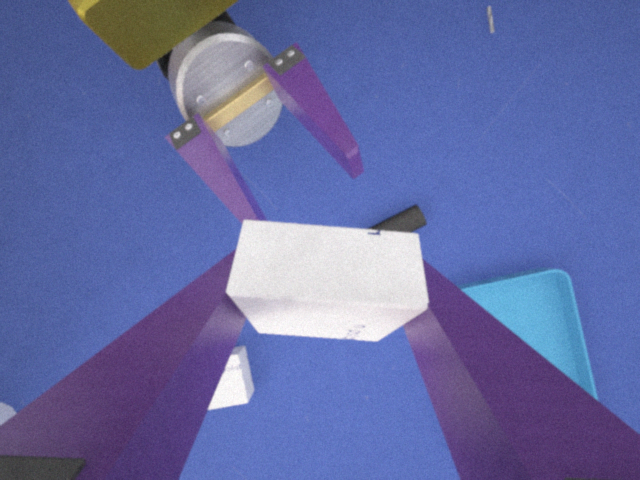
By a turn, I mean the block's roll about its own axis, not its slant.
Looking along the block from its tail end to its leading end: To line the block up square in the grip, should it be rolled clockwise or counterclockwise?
counterclockwise
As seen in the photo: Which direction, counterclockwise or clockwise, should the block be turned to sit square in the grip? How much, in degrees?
3.6° counterclockwise
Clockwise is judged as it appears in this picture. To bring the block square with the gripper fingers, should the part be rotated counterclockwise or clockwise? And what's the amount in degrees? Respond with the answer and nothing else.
3.6° counterclockwise
